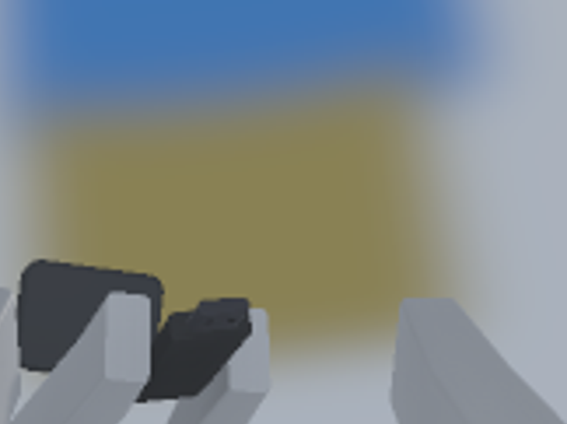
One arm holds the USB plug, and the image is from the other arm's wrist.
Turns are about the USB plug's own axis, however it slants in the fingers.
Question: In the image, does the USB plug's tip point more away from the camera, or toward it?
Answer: Toward
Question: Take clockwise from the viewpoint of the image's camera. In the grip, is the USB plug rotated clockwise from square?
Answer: No
